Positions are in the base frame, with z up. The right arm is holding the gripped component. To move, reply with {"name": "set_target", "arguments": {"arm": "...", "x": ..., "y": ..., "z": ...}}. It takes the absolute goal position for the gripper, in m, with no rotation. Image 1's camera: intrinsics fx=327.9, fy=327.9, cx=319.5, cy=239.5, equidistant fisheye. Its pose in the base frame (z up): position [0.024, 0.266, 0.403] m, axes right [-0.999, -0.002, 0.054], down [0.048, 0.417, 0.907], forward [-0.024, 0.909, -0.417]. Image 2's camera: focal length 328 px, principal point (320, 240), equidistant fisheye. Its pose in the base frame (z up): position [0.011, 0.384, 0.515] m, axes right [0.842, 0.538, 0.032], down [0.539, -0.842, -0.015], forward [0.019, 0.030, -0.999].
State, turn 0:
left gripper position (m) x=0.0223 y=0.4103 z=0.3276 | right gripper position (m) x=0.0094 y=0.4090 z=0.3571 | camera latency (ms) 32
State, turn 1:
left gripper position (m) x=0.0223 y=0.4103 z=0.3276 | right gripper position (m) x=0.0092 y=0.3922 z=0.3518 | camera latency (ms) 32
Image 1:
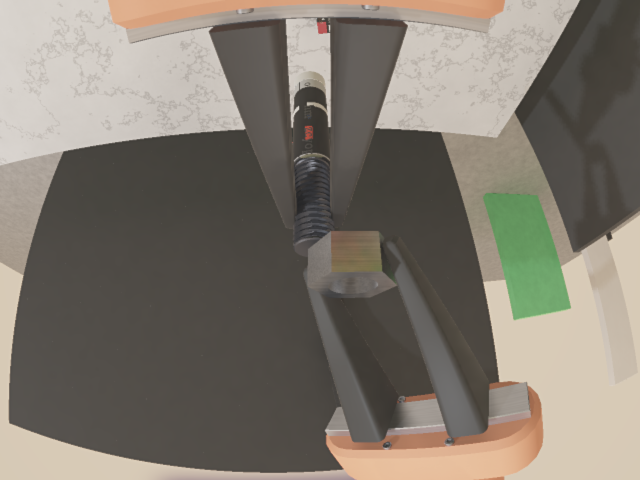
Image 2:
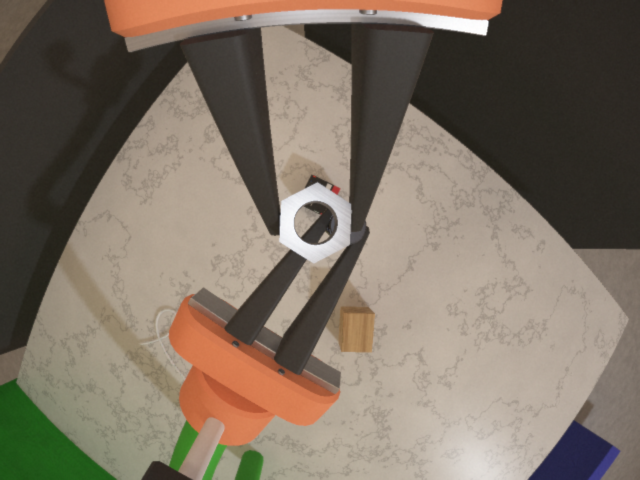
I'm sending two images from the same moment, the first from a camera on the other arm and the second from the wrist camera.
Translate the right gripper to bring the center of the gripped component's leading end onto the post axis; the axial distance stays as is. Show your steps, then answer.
Now at x=0.0092 y=0.3922 z=0.3518
Move by x=0.0157 y=0.0082 z=0.0003
x: 0.0092 + 0.0157 = 0.0249
y: 0.3922 + 0.0082 = 0.4004
z: 0.3518 + 0.0003 = 0.3521
=> {"name": "set_target", "arguments": {"arm": "right", "x": 0.0249, "y": 0.4004, "z": 0.3521}}
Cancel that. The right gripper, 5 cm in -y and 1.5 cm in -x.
{"name": "set_target", "arguments": {"arm": "right", "x": -0.0058, "y": 0.3422, "z": 0.3518}}
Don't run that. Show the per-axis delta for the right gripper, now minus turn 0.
x=-0.0002 y=-0.0168 z=-0.0053
